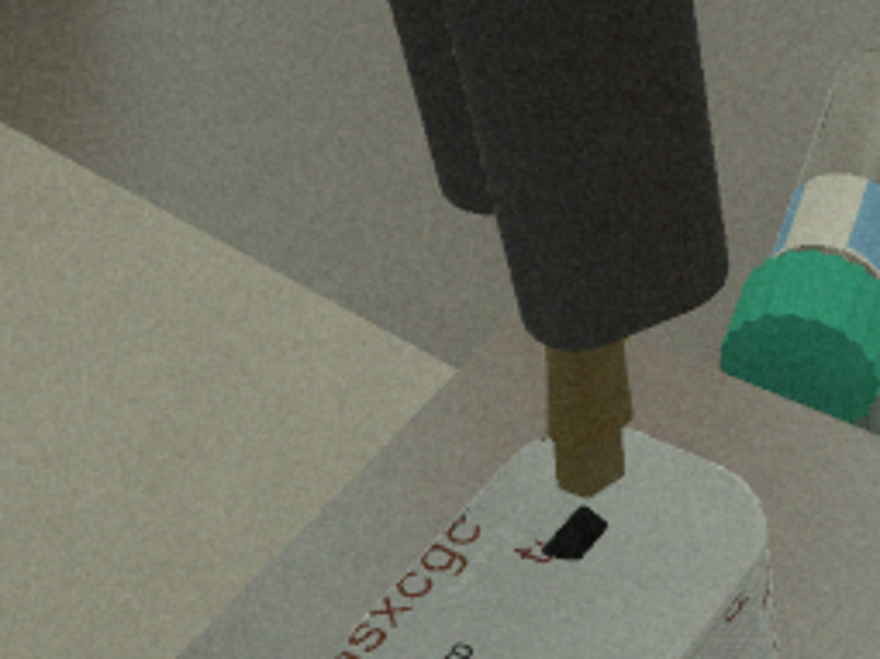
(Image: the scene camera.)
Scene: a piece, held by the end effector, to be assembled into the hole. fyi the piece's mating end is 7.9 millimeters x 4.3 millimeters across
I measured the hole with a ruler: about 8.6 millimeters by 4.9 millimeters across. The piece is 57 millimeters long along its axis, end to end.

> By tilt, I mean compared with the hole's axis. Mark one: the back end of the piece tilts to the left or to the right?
right
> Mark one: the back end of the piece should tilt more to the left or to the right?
left
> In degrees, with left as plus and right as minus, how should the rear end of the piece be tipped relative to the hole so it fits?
+4.9°
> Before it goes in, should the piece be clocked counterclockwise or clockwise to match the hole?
counterclockwise
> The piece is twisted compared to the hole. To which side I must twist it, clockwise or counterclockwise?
Counterclockwise
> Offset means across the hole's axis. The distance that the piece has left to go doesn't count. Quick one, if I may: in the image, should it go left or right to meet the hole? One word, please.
left
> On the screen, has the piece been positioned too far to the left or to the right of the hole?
It has been positioned too far to the right.
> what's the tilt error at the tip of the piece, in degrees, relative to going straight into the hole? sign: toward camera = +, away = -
+6.1°
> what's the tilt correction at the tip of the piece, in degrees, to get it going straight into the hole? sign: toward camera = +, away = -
-6.1°
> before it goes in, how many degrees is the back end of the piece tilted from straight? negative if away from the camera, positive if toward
-6.1°
